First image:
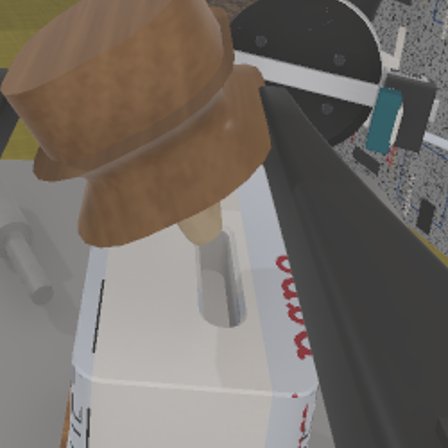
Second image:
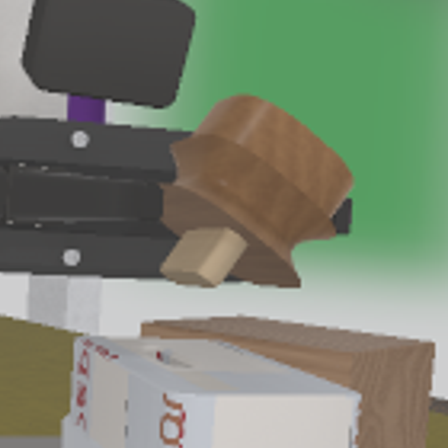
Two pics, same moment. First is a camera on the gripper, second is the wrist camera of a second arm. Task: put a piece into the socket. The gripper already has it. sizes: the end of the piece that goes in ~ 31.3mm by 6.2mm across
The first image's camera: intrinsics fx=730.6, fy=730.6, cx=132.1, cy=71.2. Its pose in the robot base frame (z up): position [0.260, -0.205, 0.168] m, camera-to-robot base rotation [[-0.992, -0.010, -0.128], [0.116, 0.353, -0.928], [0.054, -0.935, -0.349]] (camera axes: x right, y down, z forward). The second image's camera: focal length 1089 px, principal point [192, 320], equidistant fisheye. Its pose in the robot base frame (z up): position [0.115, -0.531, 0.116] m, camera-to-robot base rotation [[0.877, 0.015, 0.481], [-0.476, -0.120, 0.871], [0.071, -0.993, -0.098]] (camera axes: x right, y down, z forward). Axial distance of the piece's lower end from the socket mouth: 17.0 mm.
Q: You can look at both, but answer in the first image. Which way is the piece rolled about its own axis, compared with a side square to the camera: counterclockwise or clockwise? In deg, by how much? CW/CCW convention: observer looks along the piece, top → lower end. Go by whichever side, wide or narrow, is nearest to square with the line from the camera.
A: clockwise, 16°
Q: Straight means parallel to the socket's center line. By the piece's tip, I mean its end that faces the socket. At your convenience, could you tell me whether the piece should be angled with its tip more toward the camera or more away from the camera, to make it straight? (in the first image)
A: Toward
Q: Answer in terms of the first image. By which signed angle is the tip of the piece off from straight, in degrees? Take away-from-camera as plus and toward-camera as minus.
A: +7°
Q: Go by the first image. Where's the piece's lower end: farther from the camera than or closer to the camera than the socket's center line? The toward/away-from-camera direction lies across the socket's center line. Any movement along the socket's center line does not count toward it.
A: closer
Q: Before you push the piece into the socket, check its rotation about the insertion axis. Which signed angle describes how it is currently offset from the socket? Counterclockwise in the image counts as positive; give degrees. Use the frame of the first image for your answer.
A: -2°
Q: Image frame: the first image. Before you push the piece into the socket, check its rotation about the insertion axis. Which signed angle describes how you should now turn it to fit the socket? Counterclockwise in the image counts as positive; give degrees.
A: +2°
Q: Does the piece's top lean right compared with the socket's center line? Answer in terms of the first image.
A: no
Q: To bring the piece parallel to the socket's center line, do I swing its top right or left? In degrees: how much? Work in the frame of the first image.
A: right, 33°
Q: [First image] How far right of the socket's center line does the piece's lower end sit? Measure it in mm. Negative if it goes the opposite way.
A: -4.0
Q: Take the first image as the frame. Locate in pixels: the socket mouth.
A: [218, 268]
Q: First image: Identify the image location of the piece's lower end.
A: [204, 193]
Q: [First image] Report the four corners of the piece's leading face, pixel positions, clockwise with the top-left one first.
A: [189, 159], [215, 146], [223, 234], [191, 249]
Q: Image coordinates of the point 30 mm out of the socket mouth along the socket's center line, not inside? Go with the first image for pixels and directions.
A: [234, 126]
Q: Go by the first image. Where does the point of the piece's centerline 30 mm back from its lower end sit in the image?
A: [119, 60]
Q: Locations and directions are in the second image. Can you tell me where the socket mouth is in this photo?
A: [165, 355]
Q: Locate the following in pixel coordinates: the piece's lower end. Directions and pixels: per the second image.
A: [186, 278]
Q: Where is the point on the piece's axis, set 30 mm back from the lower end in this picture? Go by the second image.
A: [262, 173]
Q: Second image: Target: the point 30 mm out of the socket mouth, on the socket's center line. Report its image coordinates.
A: [174, 219]
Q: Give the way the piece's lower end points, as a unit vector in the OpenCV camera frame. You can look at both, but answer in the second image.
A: [-0.57, 0.81, -0.14]
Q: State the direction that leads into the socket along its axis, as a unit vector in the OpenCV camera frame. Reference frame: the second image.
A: [-0.07, 0.99, 0.10]
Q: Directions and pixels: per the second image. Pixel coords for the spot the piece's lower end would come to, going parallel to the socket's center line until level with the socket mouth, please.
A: [180, 355]
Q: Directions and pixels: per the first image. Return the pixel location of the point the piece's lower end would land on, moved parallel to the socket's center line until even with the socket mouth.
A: [196, 271]
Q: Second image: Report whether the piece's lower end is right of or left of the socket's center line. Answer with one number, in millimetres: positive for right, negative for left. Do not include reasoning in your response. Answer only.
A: 3.5
